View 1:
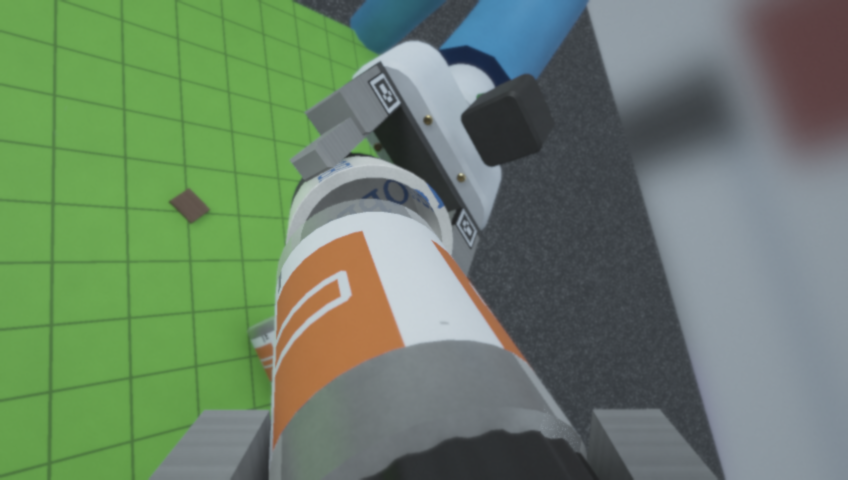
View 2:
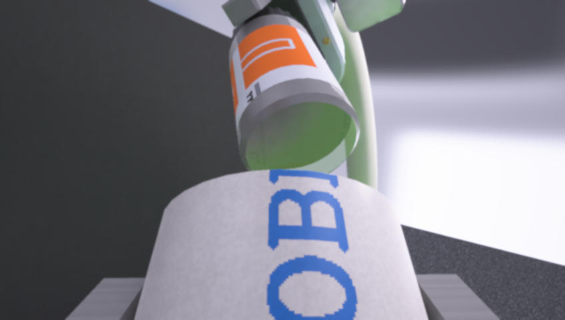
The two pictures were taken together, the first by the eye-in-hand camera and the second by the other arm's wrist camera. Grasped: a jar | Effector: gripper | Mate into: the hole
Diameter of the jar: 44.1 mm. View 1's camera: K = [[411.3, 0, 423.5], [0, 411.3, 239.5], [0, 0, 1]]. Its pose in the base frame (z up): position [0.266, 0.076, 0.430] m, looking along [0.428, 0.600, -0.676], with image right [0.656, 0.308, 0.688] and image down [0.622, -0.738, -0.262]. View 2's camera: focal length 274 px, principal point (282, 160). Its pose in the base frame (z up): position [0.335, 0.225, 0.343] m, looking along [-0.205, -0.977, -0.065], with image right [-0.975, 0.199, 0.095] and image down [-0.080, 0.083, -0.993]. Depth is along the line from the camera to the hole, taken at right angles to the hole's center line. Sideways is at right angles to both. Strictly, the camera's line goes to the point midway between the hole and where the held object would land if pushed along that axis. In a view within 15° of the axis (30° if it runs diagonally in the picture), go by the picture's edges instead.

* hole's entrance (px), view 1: (374, 249)
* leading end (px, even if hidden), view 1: (363, 272)
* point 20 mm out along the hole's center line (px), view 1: (384, 267)
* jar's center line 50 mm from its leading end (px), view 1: (410, 424)
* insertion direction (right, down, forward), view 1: [-0.28, -0.26, 0.92]
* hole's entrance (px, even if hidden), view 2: (280, 233)
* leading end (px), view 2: (302, 149)
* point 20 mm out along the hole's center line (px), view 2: (280, 172)
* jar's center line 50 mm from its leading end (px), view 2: (277, 76)
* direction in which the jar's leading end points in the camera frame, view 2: [0.18, 0.72, -0.67]
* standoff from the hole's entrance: 33.4 mm
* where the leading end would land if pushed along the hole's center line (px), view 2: (308, 240)
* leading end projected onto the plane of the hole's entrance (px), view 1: (349, 239)
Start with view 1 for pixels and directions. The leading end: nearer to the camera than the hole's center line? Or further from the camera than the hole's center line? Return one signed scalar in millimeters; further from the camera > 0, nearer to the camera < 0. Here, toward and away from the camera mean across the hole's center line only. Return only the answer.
-7.0
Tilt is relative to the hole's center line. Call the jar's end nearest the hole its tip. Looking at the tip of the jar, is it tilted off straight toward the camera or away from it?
Toward
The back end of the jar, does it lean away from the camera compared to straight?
Yes
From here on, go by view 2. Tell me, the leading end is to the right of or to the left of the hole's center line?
right
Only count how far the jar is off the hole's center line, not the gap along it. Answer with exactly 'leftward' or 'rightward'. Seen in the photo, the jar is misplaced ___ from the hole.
rightward
